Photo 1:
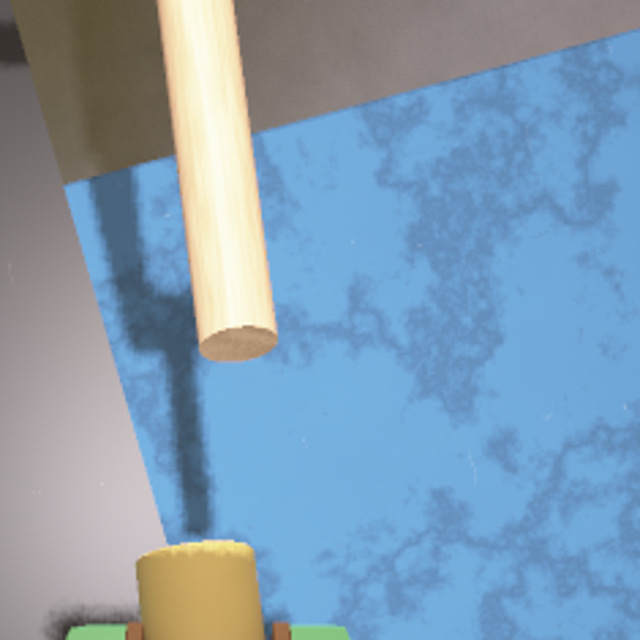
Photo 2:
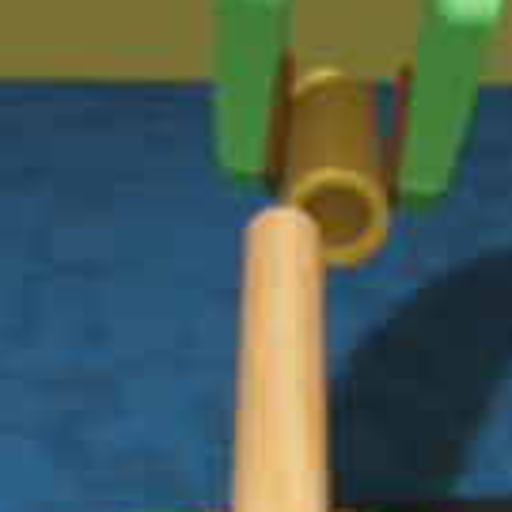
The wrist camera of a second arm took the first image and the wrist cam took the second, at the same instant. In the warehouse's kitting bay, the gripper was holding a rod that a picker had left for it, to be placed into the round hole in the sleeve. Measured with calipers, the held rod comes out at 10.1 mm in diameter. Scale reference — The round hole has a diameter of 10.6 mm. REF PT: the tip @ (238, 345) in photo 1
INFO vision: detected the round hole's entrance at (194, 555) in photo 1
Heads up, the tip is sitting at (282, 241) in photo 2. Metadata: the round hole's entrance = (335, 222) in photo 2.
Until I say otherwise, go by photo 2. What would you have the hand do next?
Shift the rod 7.5 mm to the right and 11.7 mm away from the viewer. Then guide it straight in.
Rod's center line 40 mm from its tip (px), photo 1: (201, 58)
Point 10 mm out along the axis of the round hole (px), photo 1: (186, 484)
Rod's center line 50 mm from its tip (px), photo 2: (279, 503)
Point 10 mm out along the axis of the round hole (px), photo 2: (337, 258)
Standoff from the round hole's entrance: 24.1 mm
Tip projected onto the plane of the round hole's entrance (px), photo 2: (283, 152)
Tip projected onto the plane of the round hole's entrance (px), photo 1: (262, 528)
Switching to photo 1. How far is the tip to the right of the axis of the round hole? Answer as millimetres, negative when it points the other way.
+9.1
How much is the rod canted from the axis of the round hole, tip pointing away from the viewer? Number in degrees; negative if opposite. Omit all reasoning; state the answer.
0
